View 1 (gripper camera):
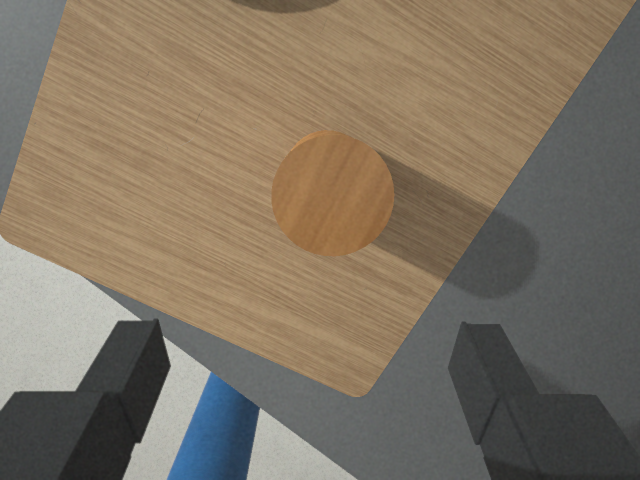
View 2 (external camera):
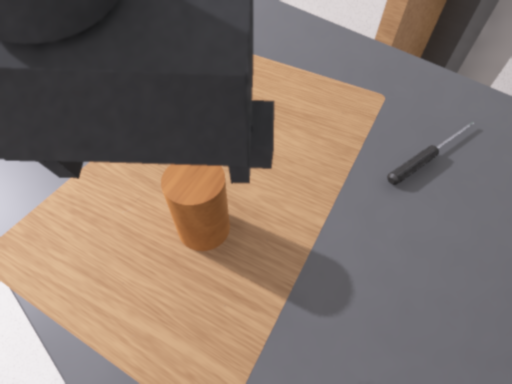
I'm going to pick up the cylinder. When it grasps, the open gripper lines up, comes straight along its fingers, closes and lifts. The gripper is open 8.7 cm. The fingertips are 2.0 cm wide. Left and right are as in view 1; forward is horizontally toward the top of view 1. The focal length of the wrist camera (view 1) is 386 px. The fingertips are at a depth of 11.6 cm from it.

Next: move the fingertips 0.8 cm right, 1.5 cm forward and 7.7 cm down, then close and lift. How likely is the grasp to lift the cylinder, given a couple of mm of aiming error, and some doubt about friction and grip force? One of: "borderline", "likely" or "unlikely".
borderline
